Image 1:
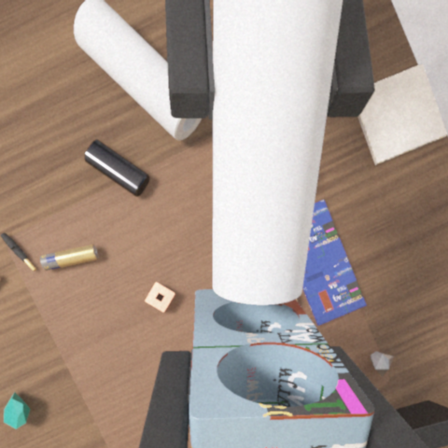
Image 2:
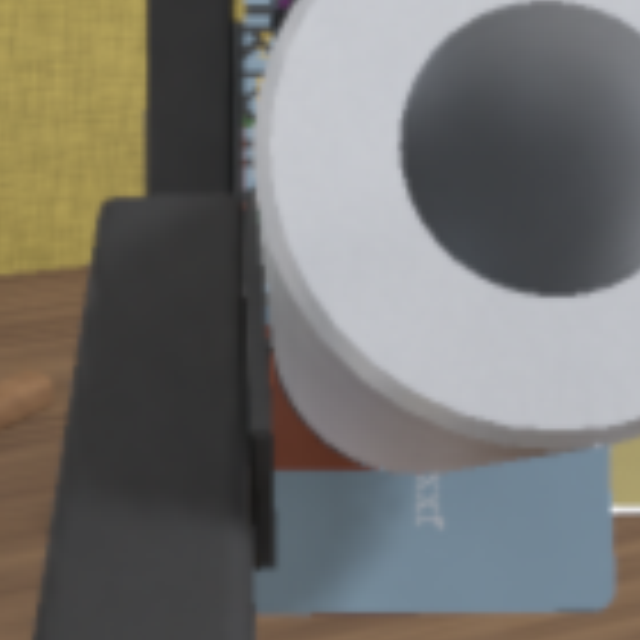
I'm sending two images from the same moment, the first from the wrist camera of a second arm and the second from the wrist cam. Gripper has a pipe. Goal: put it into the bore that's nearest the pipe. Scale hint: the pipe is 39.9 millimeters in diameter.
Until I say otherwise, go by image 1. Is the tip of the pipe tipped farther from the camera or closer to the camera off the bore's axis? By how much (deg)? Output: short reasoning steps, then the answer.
If it were straight, the pipe would be seen about 72° from end-on
It's seen about 70° from end-on
Its back end leans 72 - 70 = 2° closer to the camera, so its tip points farther from the camera
Answer: Farther, 2°
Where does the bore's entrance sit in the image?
[255, 314]
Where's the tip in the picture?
[256, 287]
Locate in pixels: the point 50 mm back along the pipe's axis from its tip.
[265, 162]
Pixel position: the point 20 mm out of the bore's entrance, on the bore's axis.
[257, 273]
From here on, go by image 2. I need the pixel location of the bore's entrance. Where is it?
[408, 331]
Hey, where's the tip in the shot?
[417, 325]
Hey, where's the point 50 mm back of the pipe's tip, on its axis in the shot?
[452, 277]
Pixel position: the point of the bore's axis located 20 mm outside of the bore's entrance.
[422, 322]
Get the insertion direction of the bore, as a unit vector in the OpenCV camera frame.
[-0.04, 0.17, 0.98]
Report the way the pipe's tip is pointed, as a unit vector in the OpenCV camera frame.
[-0.02, 0.22, 0.98]
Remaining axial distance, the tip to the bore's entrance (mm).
13.6 mm
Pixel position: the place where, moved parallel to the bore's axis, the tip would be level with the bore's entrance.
[408, 331]
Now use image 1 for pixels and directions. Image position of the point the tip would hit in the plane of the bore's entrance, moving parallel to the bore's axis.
[255, 314]
